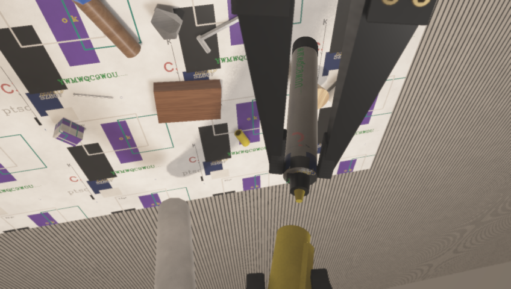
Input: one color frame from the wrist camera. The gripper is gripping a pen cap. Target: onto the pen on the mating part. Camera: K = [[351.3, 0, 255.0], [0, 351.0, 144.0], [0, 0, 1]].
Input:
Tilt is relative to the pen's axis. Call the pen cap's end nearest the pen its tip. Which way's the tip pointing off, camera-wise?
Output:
Away from the camera.

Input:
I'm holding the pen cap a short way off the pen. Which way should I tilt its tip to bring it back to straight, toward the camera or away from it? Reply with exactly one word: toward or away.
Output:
toward

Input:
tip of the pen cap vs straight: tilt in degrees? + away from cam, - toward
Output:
+9°

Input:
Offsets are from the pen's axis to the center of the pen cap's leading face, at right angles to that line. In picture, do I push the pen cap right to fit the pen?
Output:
Yes

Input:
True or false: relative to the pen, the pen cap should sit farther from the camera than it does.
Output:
False

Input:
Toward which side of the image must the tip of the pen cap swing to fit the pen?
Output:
Left

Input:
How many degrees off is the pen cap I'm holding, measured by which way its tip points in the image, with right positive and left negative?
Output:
4°

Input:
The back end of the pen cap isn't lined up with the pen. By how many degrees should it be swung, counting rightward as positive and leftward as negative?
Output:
+4°
